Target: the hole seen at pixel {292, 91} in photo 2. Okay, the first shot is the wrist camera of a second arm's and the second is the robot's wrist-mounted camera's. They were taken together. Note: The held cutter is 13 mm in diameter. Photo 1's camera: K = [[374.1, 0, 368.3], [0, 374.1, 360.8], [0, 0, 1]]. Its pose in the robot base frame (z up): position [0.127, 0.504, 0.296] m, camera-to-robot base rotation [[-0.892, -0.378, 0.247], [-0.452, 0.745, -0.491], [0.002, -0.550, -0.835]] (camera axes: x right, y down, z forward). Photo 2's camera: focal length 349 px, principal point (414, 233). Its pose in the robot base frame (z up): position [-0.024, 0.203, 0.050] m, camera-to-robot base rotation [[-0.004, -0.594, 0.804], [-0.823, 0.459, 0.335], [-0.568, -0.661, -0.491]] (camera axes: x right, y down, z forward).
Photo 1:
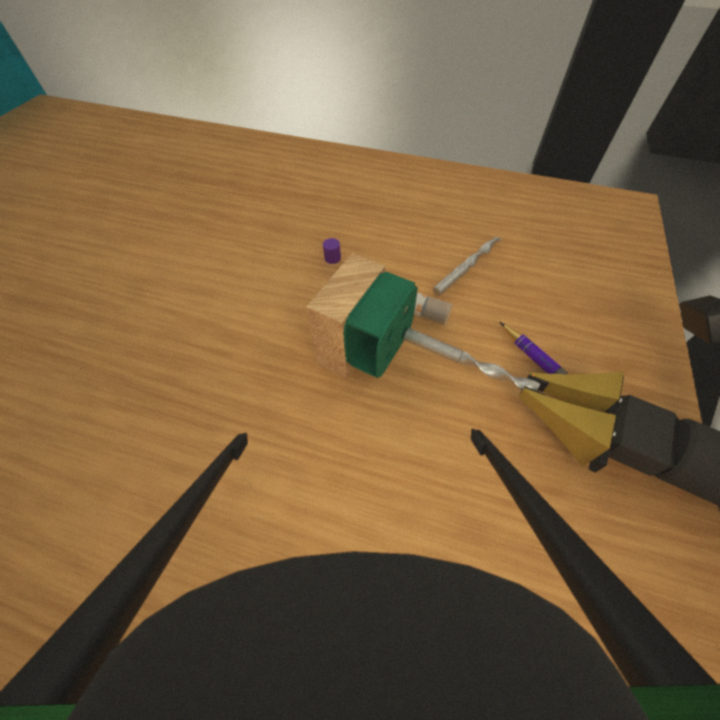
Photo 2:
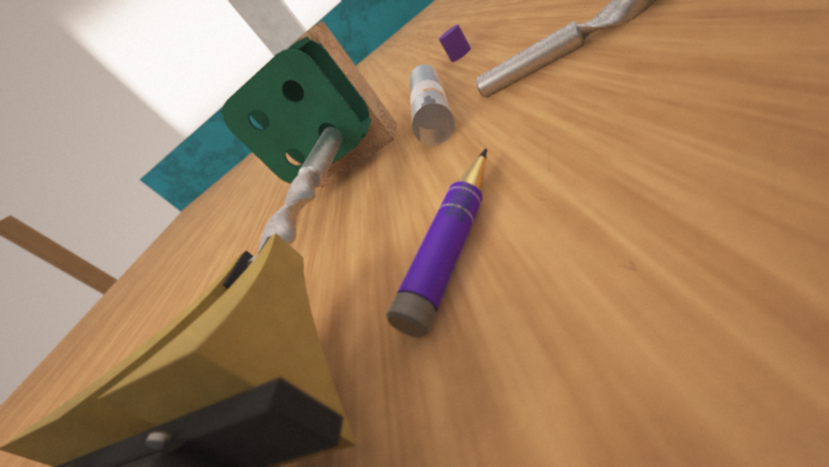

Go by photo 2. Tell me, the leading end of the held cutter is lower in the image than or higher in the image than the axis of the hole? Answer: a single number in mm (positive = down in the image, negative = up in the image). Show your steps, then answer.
Leading end at (332, 136), hole at (292, 91)
Gap along the axis ≈ 1.3 mm
Pushed straight in, it lands at (333, 135)
Its miss has a component of 44.0 px down in the image
Scale that way ≈ 1.63 px/mm
Offset = 44.0 / 1.63 = 27.0 mm
=> 27.0
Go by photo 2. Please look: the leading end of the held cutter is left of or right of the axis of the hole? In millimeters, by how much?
Right, 20.6 mm
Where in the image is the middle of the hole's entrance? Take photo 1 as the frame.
(406, 311)
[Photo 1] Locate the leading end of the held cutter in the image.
(405, 333)
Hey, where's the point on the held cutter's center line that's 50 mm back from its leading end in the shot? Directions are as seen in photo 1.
(454, 354)
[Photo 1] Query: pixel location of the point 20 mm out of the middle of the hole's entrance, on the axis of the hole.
(427, 319)
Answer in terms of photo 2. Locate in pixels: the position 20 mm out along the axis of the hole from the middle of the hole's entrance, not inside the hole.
(282, 102)
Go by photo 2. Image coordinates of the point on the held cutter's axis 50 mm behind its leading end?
(313, 172)
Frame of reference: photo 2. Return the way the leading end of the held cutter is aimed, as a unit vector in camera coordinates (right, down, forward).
[0.02, -0.61, 0.79]
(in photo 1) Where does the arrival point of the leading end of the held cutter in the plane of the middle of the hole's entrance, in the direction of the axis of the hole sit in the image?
(404, 333)
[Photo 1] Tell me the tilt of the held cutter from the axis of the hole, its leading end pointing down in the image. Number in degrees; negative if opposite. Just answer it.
0
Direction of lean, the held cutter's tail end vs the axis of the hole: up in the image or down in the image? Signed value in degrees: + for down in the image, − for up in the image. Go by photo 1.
0
